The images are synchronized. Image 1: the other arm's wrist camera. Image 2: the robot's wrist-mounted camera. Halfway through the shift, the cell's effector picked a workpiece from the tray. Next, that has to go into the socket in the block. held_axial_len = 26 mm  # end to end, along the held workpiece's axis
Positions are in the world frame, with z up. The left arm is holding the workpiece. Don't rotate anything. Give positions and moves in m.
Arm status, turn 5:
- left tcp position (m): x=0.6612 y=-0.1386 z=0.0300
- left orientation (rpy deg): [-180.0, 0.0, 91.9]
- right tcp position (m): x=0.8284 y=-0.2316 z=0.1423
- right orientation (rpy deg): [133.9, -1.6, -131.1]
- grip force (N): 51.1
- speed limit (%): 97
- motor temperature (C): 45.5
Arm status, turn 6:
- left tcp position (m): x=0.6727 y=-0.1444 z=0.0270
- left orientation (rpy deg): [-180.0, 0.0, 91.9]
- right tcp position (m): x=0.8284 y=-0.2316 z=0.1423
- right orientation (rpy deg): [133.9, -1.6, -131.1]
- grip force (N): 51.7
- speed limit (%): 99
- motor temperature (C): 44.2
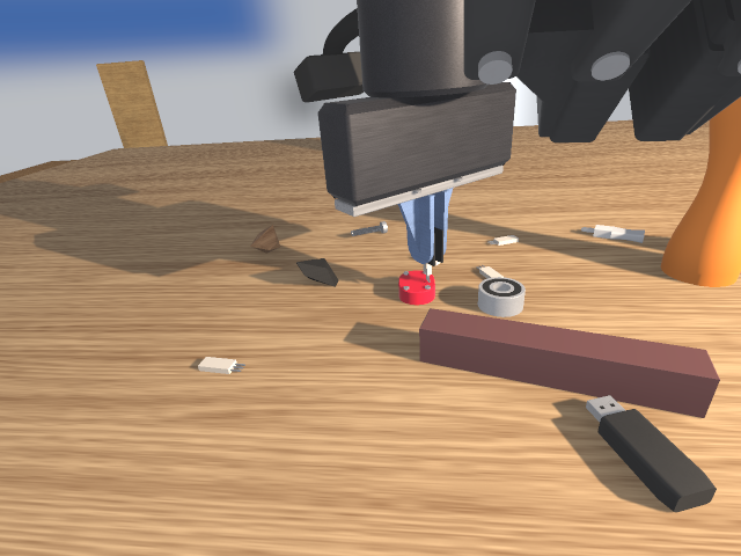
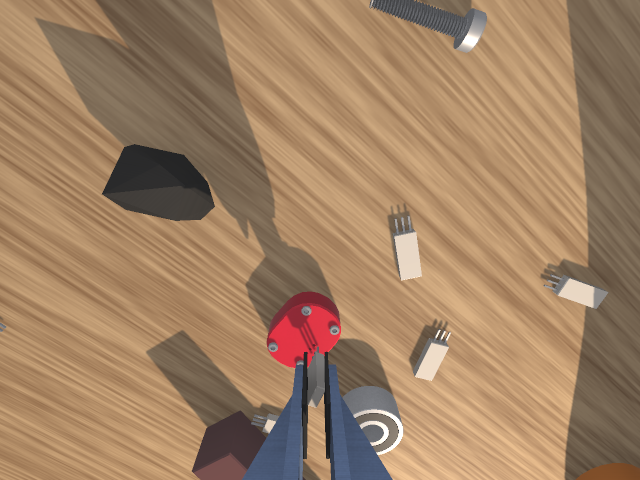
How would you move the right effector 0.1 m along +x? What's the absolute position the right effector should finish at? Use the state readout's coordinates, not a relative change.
x=0.9284 y=-0.2316 z=0.1423
